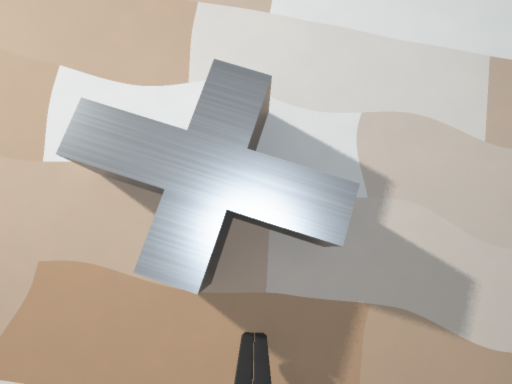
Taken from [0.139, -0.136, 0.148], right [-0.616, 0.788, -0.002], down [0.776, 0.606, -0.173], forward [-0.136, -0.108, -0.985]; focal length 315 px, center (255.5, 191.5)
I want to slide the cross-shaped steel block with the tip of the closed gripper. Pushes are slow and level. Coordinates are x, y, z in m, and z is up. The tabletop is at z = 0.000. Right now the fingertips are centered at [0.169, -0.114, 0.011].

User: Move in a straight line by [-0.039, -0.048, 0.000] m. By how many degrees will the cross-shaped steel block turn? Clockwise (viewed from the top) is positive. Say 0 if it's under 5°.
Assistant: 0

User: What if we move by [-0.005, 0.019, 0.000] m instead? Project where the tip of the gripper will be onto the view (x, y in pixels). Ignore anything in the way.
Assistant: [297, 358]

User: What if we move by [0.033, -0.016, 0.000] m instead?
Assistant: [171, 382]
